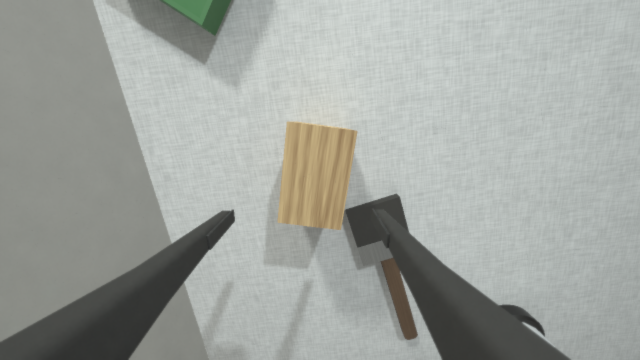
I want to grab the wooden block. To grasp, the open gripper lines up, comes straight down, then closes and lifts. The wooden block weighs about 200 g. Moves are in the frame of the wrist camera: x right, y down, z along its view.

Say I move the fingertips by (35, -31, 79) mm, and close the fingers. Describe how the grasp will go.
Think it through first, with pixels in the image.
Open fingertips: (302, 170) and (389, 169)
Their height above the table: 37 mm
Way in: a finger hits the wooden block at (298, 185).
Answer: A finger hits the wooden block on the way in.
